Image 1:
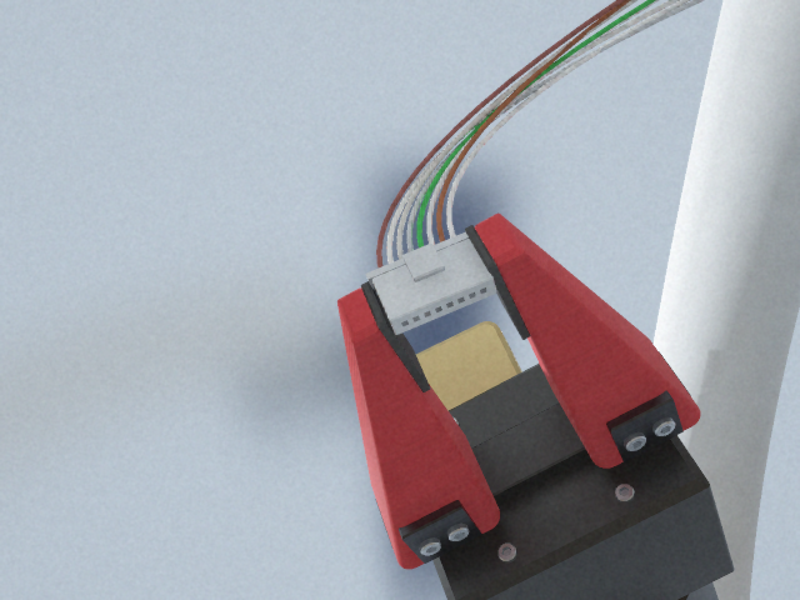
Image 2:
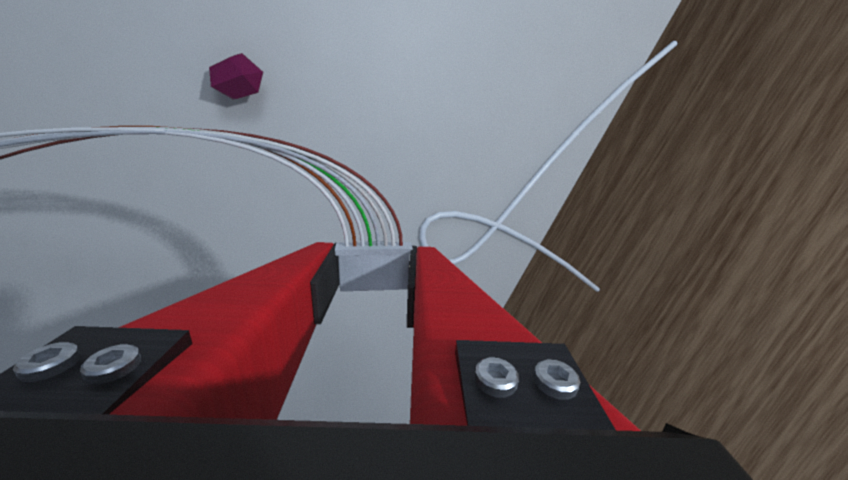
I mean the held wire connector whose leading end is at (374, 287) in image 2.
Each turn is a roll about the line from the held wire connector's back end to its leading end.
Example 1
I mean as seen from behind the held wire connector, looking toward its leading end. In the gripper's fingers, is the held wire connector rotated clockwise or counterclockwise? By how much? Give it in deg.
Counterclockwise, 8 degrees
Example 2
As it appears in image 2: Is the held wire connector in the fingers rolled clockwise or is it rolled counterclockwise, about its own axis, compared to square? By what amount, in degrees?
Counterclockwise, 8 degrees
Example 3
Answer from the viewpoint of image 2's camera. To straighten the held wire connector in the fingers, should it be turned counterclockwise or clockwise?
Clockwise
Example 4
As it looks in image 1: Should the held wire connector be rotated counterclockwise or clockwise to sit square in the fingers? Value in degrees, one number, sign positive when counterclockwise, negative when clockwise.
8
